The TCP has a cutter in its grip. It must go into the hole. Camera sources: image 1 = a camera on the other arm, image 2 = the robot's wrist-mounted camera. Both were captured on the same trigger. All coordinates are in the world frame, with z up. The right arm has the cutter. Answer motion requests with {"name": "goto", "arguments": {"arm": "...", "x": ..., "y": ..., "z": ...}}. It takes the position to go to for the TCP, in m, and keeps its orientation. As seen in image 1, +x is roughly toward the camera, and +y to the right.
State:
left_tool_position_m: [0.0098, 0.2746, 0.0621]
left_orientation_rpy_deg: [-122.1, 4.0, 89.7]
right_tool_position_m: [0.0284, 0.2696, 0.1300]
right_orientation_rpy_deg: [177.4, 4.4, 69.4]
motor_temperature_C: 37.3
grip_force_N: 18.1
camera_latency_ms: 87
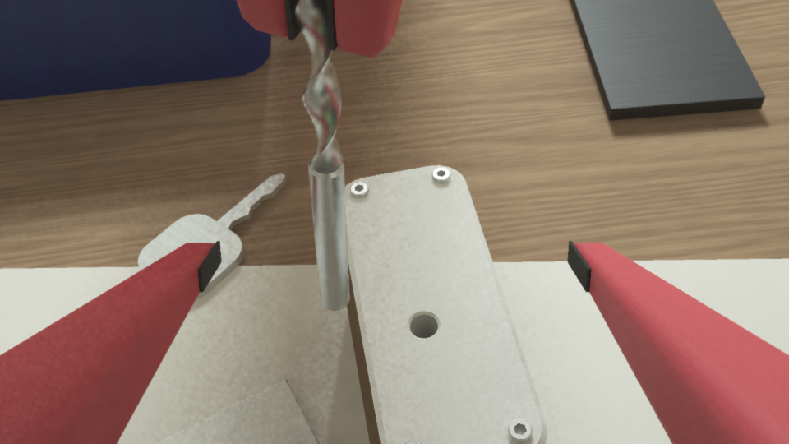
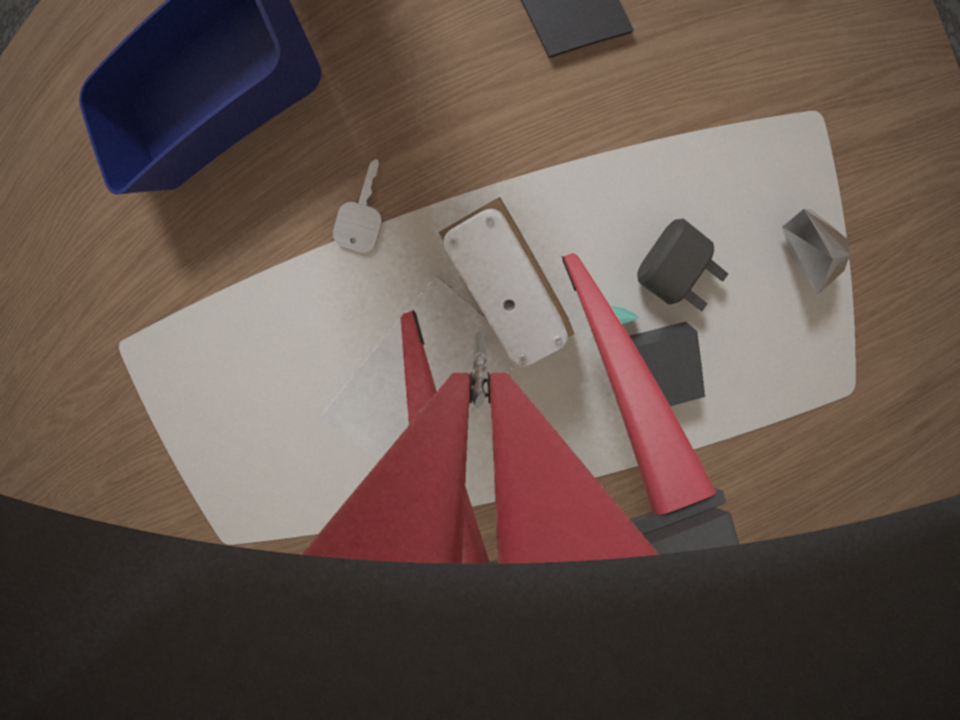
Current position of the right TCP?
[0.0284, 0.2696, 0.1300]
